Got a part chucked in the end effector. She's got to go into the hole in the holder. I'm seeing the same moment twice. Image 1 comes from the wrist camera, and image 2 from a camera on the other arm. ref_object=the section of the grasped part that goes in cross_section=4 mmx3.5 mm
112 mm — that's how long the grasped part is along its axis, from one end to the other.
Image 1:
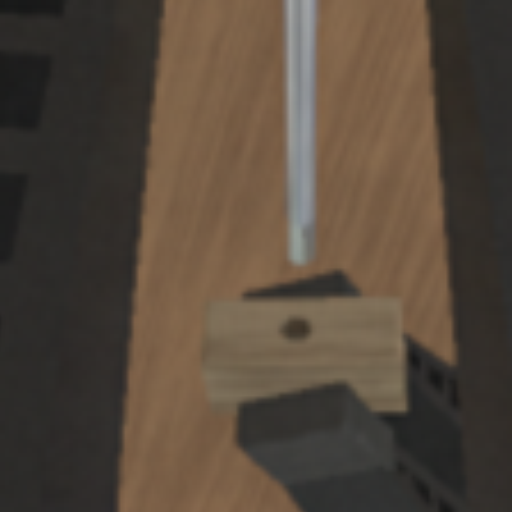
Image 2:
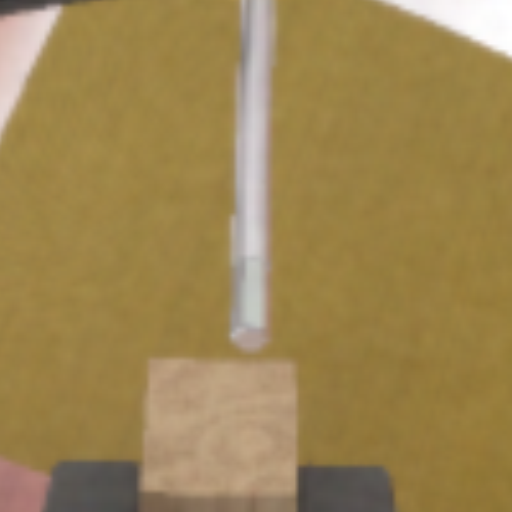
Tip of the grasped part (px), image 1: (301, 255)
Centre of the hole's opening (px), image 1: (295, 328)
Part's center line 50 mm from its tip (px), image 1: (299, 13)
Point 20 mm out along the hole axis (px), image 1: (286, 254)
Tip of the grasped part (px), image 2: (250, 339)
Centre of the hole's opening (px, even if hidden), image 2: (221, 473)
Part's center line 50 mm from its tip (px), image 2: (256, 42)
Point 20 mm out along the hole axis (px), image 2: (225, 327)
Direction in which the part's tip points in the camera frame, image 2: [0.03, 0.79, -0.62]
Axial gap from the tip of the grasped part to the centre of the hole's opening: 16 mm
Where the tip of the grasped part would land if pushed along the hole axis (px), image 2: (249, 460)
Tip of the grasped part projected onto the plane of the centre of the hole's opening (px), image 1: (308, 314)

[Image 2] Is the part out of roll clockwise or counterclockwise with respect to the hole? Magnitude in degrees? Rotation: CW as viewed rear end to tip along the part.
Hard to tell from this view: probably between 32° clockwise and 8° counterclockwise. I'd look again from closer, or from another side.

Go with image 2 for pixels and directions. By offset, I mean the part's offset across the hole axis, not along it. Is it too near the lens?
Yes

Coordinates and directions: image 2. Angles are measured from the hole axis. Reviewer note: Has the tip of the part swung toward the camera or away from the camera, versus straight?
The tip has swung 3° away from the camera.

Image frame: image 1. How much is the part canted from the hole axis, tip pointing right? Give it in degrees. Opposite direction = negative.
-3

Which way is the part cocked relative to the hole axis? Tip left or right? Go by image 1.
Left
